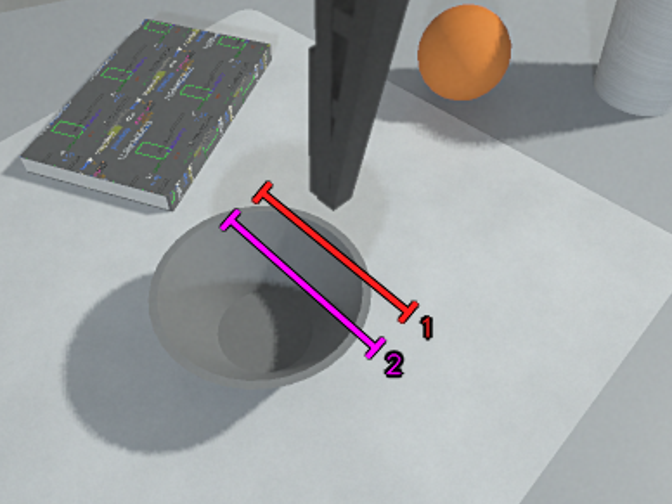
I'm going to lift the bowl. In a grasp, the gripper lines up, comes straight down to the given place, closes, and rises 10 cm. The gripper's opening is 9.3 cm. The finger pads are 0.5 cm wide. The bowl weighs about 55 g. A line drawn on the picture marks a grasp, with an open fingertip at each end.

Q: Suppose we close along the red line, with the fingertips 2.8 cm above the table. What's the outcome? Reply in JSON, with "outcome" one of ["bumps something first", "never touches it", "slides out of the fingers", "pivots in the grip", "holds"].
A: {"outcome": "slides out of the fingers"}
